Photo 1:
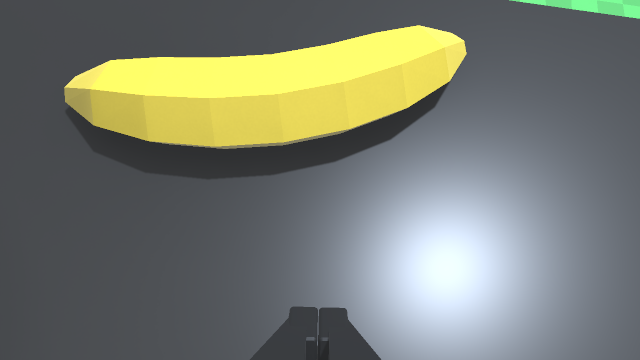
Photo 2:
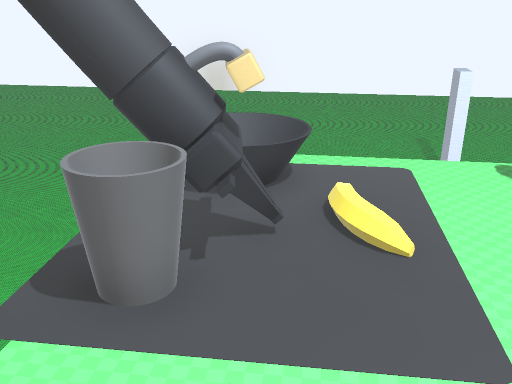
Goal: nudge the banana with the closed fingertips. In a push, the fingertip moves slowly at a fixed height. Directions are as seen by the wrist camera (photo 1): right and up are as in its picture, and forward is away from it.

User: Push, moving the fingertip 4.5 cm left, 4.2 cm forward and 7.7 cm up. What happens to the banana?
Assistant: It slides, and turns clockwise by about 35° (seen from above).

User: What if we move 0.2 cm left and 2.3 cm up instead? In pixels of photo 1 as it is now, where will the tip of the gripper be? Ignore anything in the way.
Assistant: (308, 233)
